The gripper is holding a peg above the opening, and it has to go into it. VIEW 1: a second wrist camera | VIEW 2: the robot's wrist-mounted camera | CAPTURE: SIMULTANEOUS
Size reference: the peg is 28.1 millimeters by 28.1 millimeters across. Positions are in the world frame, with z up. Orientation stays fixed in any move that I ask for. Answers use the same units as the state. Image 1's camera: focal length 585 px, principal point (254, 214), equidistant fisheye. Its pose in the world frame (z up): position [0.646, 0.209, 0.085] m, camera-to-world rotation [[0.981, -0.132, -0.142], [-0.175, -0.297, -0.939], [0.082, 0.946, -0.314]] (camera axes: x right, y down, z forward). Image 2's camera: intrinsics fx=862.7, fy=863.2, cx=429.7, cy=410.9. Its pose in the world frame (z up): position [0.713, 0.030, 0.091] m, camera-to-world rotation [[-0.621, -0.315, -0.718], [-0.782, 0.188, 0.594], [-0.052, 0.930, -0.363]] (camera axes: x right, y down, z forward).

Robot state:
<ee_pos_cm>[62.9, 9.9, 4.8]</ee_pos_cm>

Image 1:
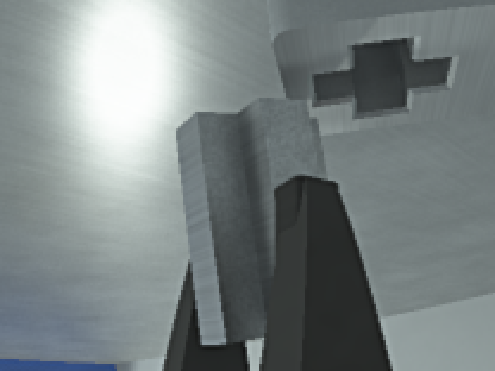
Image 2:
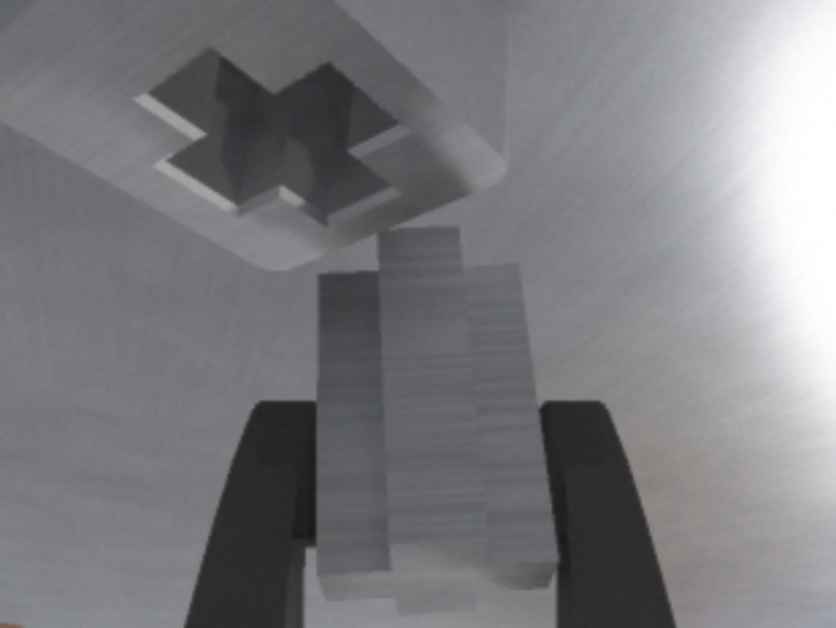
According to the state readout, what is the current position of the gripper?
[62.9, 9.9, 4.8]
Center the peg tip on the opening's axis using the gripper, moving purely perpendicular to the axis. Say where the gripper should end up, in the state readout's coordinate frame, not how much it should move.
[65.8, 9.8, 4.8]
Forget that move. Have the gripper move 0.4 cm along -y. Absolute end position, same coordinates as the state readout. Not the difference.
[62.9, 9.5, 4.8]
